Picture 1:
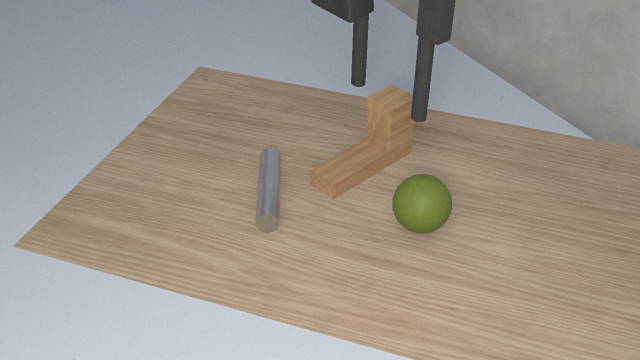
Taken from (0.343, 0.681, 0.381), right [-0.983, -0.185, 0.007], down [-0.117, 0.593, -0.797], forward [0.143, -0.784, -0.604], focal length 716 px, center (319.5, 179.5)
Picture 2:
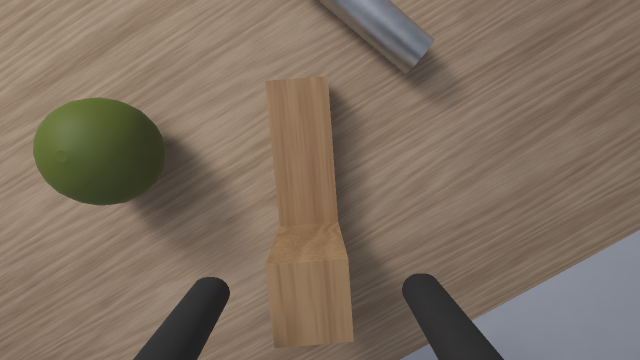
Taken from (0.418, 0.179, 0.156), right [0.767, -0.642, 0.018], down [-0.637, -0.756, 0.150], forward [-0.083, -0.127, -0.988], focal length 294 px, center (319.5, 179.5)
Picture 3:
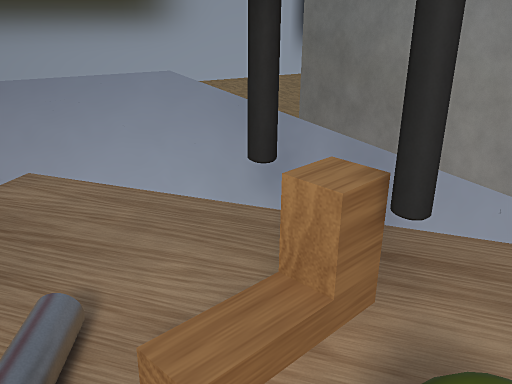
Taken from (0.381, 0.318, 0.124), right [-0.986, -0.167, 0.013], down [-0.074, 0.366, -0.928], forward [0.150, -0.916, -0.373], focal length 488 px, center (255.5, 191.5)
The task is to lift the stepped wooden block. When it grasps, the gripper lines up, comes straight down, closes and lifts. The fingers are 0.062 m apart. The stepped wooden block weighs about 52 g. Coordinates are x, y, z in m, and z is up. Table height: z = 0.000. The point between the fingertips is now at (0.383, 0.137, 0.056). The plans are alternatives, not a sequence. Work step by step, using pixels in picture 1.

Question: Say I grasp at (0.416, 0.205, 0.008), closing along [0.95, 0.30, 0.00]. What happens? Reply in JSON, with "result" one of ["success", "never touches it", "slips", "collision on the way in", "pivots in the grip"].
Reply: Open fingertips: (299, 188) and (372, 183)
Their height above the table: 0.008 m
Way in: clear.
The fingers overlap it by 0.008 m from their tips.
They meet a corner or a slope.
That's too steep for friction to hold.
Answer: {"result": "slips"}

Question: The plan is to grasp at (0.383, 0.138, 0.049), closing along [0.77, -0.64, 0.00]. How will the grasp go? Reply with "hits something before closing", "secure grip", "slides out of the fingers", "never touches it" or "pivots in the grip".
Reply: Open fingertips: (362, 94) and (411, 123)
Their height above the table: 0.049 m
Way in: clear.
The fingers overlap it by 0.011 m from their tips.
Width at the pads: 0.028 m
Once gripped, the pads press on it about 5° from head-on.
Weight: about 52 g
Center of mass: (375, 141), 0.014 m horizontally from the middle of where it's gripped
The pads can hold that.
Answer: secure grip

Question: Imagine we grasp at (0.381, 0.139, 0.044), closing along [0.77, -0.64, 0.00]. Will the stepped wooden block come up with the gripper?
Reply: Open fingertips: (365, 99) and (414, 128)
Their height above the table: 0.044 m
Way in: clear.
The fingers overlap it by 0.016 m from their tips.
Width at the pads: 0.028 m
Once gripped, the pads press on it head-on.
Weight: about 52 g
Center of mass: (375, 141), 0.015 m horizontally from the middle of where it's gripped
The pads can hold that.
Answer: Yes.
